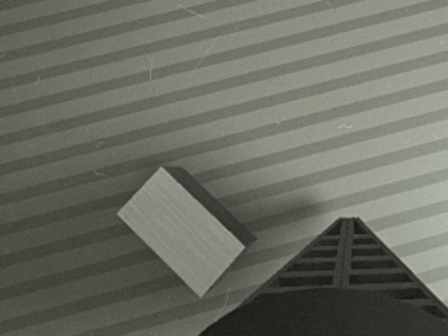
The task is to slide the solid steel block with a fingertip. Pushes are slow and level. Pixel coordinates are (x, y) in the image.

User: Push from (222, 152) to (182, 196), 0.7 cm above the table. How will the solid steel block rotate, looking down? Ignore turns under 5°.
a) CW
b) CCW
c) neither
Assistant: b
